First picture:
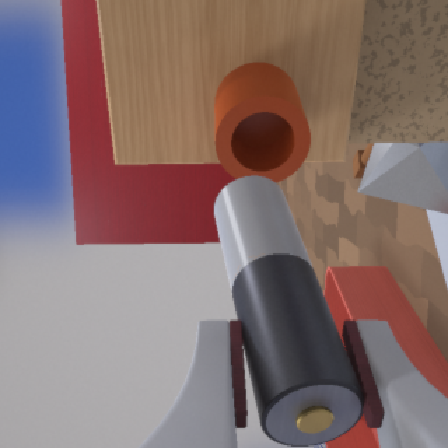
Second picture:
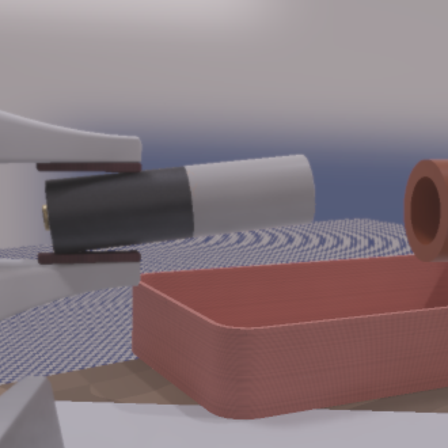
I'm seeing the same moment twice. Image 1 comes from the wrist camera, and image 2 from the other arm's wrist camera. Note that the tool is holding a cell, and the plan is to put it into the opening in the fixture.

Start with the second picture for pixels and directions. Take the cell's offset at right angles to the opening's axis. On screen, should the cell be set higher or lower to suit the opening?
lower
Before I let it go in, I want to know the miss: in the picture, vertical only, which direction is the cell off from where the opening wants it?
Up
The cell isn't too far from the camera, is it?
Yes, it is.
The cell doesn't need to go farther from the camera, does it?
No, it doesn't.
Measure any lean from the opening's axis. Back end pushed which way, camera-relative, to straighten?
Toward the camera.
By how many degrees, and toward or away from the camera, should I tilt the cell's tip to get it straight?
4 degrees, away from the camera.
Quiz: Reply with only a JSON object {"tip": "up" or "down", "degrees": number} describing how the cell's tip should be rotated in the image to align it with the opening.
{"tip": "down", "degrees": 6}
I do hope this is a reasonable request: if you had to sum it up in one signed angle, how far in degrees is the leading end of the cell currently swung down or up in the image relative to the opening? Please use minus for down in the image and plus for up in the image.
+6°
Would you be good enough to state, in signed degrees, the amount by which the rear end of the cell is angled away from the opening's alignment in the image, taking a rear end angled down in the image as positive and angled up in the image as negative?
+6°
